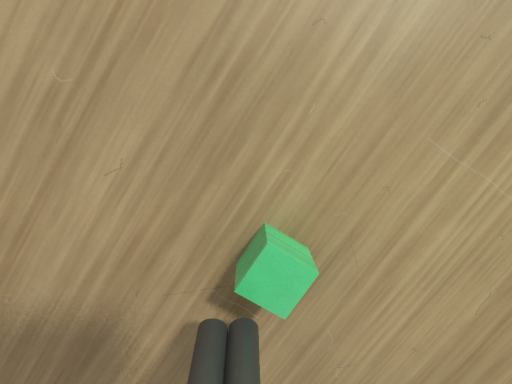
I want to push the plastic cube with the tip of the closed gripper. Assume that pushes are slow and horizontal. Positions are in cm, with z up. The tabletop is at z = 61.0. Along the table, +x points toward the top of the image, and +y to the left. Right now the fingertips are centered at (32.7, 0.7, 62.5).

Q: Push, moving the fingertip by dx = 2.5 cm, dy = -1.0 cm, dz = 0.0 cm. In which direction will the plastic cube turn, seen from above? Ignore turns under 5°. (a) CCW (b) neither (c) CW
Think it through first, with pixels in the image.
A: The push goes from (228, 336) to (252, 282).
In the image, it goes mostly up.
The center of mass is at (274, 268).
The push's line passes left of the center of mass.
Pushing up, left of the center of mass, turns it clockwise.
Answer: c

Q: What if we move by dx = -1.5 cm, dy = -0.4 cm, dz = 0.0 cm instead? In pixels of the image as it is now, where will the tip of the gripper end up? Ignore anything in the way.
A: (238, 365)
